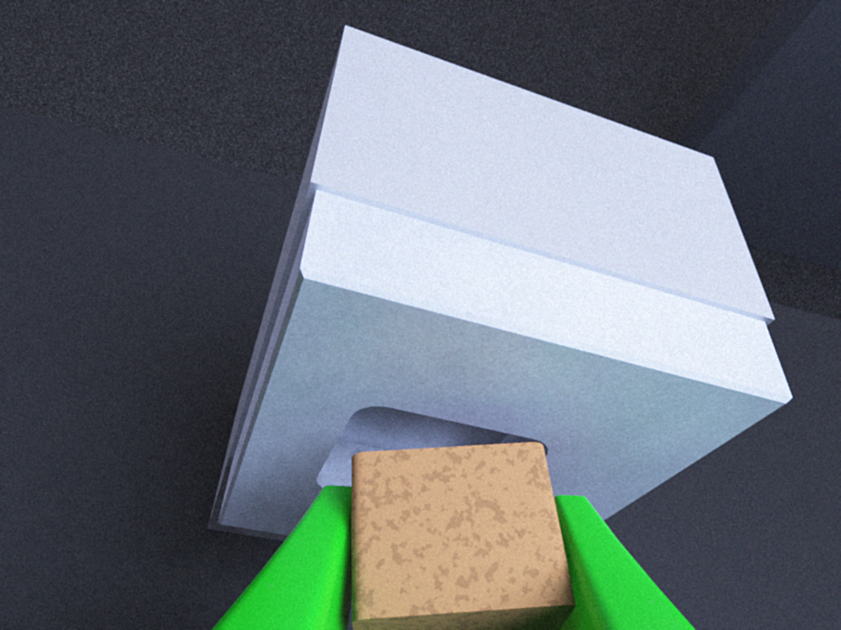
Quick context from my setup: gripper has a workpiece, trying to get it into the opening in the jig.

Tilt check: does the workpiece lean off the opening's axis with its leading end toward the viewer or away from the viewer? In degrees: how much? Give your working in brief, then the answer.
If it were straight, the workpiece would be seen about 66° from end-on
It's seen about 66° from end-on
Its back end leans 66 - 66 = 0°
Final answer: 0°

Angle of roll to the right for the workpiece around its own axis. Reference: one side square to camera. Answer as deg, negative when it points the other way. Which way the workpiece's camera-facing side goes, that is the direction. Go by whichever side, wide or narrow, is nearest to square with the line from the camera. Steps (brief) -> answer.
Across its leading end, its midline runs from (356, 493) to (531, 482)
Square to the camera, that would run from (357, 495) to (532, 479)
So it's rolled about 5° to the right
Final answer: 5

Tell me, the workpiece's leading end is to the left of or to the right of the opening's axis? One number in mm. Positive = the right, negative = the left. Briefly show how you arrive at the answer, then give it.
Leading end at (444, 487), opening at (426, 467)
Gap along the axis ≈ 8.3 mm
Pushed straight in, it lands at (445, 443)
Its miss has a component of 18.7 px to the right
Scale that way ≈ 5.44 px/mm
Offset = 18.7 / 5.44 = 3.4 mm
Final answer: 3.4

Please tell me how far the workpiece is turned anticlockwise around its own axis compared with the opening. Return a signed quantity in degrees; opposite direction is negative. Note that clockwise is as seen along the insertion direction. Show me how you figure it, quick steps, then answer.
Across its leading end, its midline runs from (356, 493) to (531, 482)
Matched to the opening, that would run from (359, 480) to (522, 494)
So it's rolled about 19° anticlockwise
Final answer: 19

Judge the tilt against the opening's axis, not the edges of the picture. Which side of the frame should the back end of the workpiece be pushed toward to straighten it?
Left

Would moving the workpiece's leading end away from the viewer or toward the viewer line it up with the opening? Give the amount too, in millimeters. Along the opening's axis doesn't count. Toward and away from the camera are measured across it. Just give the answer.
9.8 mm away

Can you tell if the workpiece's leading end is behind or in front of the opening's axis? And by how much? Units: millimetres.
9.8 mm in front
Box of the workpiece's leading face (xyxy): [350, 441, 545, 525]
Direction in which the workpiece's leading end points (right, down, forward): [-0.07, -0.78, 0.62]
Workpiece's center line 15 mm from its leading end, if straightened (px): (443, 578)
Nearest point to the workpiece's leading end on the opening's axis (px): (424, 509)
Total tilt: 6°
